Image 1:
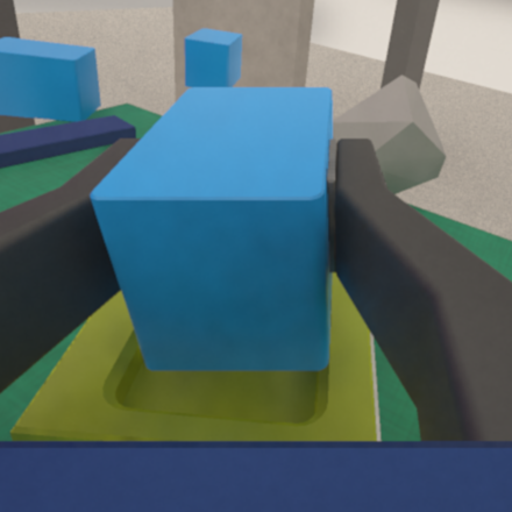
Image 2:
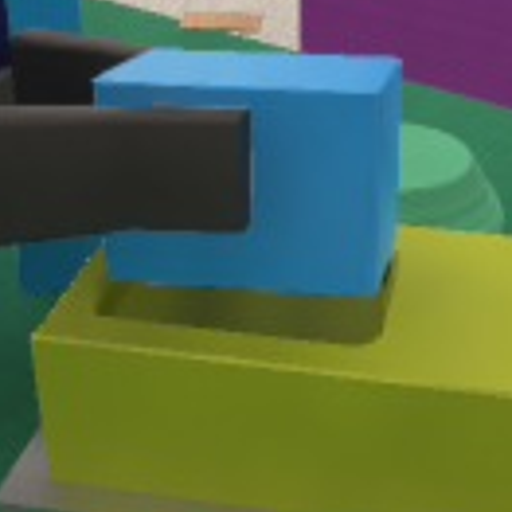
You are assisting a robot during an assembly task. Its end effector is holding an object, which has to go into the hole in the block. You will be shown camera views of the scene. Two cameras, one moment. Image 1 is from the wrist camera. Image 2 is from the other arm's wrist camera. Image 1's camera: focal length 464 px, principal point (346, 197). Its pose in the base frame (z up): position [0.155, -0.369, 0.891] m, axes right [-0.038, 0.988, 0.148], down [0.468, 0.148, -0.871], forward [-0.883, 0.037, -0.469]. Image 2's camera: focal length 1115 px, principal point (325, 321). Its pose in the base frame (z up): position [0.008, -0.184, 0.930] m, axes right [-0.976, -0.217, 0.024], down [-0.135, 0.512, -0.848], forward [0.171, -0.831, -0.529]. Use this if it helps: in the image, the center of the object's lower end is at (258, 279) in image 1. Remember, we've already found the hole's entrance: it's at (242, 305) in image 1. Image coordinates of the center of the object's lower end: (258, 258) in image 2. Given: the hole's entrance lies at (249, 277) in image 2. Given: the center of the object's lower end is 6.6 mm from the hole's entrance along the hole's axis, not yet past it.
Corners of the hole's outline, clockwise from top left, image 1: (194, 232), (327, 248), (317, 418), (106, 398)
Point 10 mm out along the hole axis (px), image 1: (244, 273)
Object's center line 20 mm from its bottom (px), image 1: (249, 210)
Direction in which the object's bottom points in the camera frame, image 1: [0.00, 0.86, 0.51]
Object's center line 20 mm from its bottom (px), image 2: (256, 166)
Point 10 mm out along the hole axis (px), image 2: (248, 236)
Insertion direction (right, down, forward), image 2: [-0.02, 0.85, 0.53]
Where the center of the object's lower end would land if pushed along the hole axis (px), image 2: (258, 285)
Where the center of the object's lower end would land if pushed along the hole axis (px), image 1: (256, 299)
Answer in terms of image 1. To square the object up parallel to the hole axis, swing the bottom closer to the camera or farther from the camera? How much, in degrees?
1° closer
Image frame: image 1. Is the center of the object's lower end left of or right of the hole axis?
Right
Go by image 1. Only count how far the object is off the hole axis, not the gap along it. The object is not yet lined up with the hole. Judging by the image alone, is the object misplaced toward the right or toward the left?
Toward the right
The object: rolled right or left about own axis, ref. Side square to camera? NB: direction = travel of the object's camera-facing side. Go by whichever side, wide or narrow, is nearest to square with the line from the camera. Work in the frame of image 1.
Left
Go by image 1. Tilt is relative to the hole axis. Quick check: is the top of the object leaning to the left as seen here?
Yes.
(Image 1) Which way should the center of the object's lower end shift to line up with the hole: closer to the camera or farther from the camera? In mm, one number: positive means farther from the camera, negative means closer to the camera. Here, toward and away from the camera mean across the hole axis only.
-2.3
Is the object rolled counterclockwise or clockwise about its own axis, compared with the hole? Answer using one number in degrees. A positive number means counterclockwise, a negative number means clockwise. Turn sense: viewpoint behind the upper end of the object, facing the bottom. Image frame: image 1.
0
